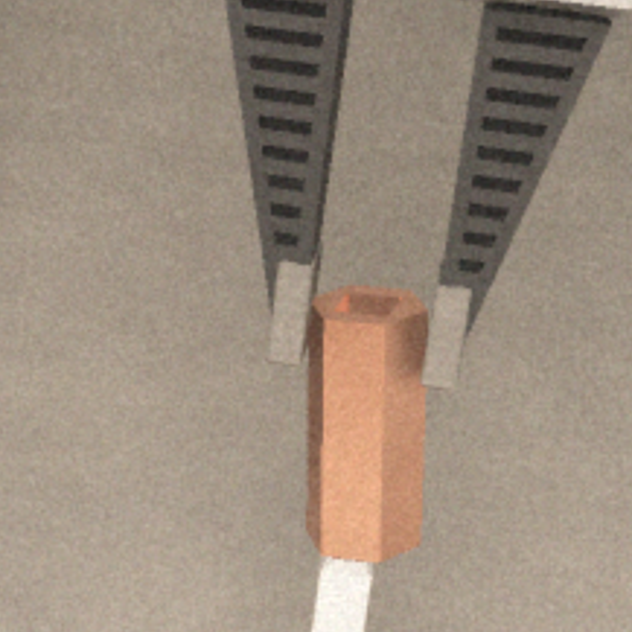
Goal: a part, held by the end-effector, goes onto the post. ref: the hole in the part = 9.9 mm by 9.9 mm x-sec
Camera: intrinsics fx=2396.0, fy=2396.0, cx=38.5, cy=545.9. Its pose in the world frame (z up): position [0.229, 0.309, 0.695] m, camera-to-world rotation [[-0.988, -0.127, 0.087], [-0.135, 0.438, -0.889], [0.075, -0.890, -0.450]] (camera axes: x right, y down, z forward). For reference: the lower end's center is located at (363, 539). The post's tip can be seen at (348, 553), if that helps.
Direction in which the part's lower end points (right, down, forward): [0.04, 0.90, 0.43]
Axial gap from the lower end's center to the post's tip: 3 mm
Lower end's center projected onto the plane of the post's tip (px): (360, 553)
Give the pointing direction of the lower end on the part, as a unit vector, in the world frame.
[-0.12, 0.01, -0.99]
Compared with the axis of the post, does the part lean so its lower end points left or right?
Right
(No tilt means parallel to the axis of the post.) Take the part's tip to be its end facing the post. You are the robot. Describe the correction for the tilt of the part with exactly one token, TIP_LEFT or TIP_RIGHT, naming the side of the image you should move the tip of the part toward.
TIP_LEFT
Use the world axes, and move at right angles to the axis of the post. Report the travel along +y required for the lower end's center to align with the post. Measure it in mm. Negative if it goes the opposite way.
+1
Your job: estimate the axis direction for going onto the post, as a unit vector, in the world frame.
[0.00, 0.00, -1.00]
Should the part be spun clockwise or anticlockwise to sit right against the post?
anticlockwise
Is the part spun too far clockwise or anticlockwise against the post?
clockwise
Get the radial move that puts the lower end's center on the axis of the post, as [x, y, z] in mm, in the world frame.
[2.3, 0.6, 0.0]
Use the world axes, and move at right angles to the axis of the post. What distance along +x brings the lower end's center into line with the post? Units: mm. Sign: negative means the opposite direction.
+2
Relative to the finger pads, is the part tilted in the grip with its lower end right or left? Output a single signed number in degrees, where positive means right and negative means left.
+7
